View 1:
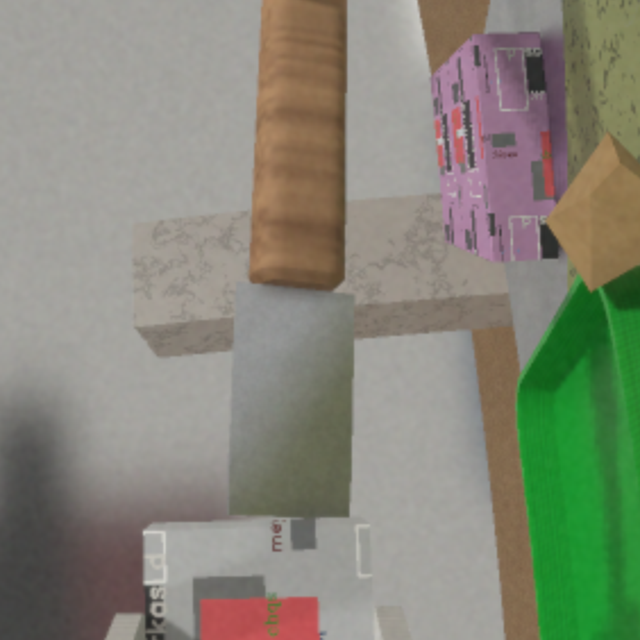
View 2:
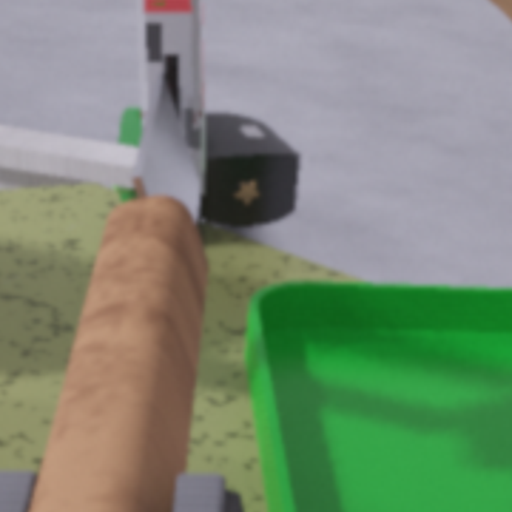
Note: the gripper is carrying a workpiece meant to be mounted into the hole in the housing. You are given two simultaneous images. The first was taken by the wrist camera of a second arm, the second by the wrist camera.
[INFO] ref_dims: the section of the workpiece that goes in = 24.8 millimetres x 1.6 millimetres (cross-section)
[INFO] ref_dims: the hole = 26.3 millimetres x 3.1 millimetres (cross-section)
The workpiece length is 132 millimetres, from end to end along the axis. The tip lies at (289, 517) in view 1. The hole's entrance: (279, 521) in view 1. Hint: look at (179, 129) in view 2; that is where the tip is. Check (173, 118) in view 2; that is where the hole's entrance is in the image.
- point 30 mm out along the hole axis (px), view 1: (274, 371)
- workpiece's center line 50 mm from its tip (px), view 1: (296, 272)
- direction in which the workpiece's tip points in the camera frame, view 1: [-0.03, 0.99, -0.15]
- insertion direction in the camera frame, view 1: [0.03, 0.98, -0.19]
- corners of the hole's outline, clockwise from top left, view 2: (162, 53), (178, 53), (182, 180), (167, 180)
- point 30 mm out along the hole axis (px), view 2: (166, 175)
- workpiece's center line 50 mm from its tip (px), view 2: (157, 252)
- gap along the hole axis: 1 mm
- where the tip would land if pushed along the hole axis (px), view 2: (179, 128)
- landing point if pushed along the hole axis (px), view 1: (289, 521)
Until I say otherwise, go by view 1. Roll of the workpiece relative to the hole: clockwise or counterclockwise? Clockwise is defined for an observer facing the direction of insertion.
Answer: counterclockwise
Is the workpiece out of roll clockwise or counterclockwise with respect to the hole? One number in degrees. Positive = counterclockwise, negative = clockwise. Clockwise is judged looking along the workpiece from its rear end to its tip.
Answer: 15
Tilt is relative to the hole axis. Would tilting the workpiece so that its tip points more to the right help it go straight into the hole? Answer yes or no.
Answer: yes
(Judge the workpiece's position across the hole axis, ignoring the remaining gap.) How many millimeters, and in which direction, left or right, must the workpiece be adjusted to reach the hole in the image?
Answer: 2 mm, left
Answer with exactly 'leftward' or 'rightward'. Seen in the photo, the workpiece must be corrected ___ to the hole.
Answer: leftward
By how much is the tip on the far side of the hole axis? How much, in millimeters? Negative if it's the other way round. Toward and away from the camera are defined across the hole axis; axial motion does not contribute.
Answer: 1
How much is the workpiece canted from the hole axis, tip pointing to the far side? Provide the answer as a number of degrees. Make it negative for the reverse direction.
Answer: 3
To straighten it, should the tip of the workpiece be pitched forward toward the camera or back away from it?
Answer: The tip should be pitched forward toward the camera.
